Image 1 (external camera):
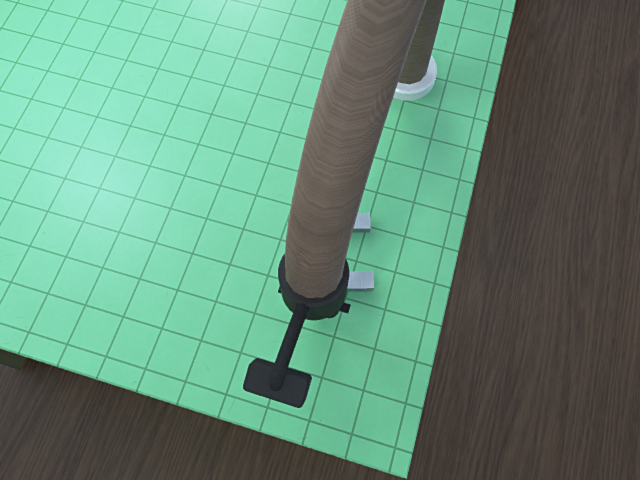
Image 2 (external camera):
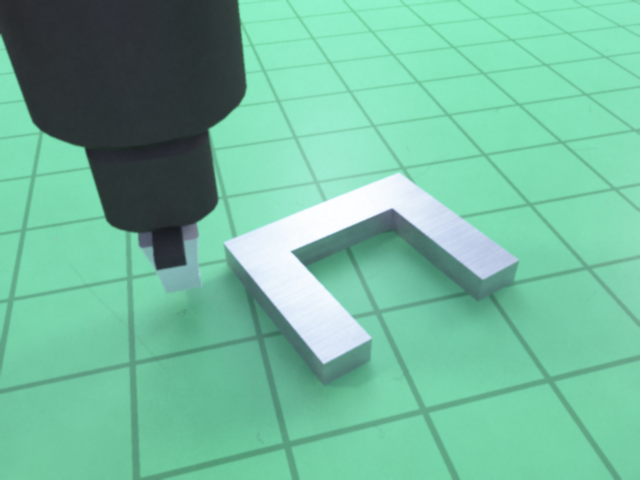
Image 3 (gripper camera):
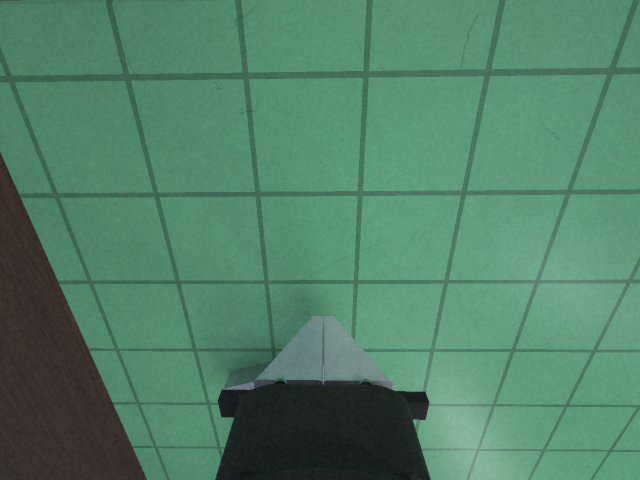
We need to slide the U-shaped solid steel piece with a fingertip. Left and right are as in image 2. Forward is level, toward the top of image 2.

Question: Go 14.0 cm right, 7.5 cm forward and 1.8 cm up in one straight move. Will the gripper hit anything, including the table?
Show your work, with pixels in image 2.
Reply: Path of the gripper's tip: (183, 281) to (468, 154)
Height above the table: 0.9 cm to 2.7 cm
After 1.6 cm, a finger hits the U-shaped solid steel piece at (230, 249).
Answer: Yes.
